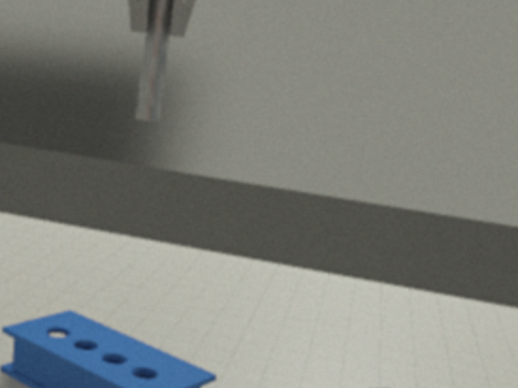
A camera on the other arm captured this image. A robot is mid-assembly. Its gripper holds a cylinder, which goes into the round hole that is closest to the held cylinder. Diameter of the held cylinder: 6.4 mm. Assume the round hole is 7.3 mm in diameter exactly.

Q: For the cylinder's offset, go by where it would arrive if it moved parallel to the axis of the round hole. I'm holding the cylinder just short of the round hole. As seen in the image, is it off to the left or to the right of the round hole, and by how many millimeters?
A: To the right, 2 mm
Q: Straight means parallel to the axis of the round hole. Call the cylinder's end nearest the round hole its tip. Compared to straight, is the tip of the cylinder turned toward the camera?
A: Yes
